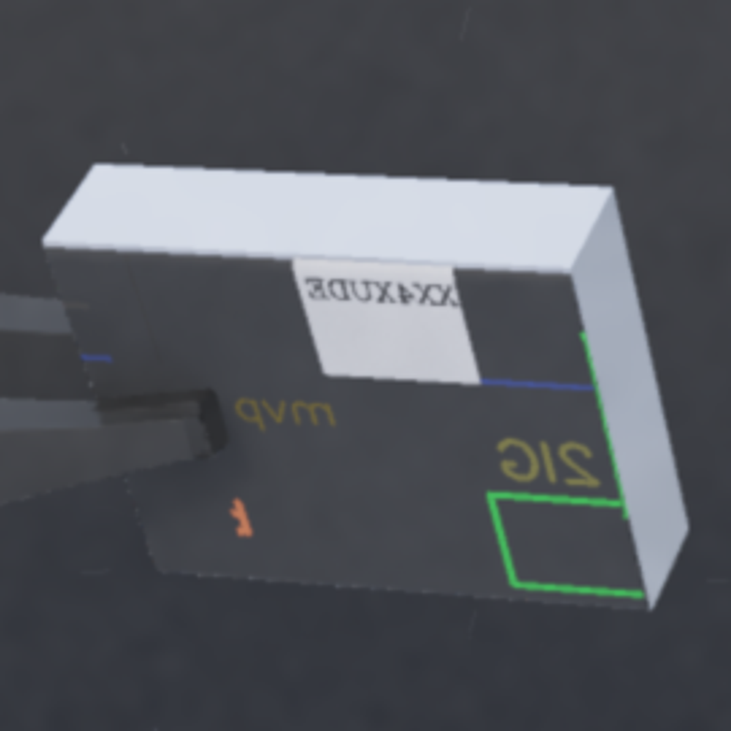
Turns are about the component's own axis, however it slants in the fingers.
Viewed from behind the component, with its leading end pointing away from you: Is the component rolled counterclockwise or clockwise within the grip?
clockwise

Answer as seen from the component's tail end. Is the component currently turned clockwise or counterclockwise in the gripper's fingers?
clockwise

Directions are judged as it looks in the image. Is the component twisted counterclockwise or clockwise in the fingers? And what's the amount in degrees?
counterclockwise, 17 degrees

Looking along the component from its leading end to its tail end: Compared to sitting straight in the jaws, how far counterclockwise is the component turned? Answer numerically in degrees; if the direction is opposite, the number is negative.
17
